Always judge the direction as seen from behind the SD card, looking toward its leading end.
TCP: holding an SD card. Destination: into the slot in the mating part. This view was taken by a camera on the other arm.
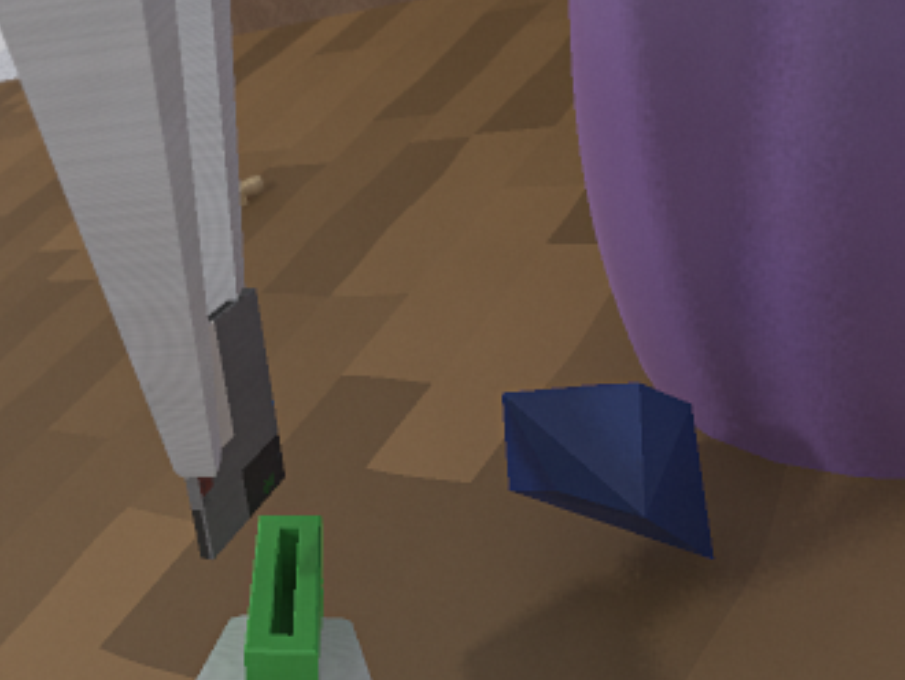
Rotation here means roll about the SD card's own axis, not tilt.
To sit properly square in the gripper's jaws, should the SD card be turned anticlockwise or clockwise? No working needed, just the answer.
Anticlockwise
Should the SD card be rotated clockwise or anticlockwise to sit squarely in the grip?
Anticlockwise
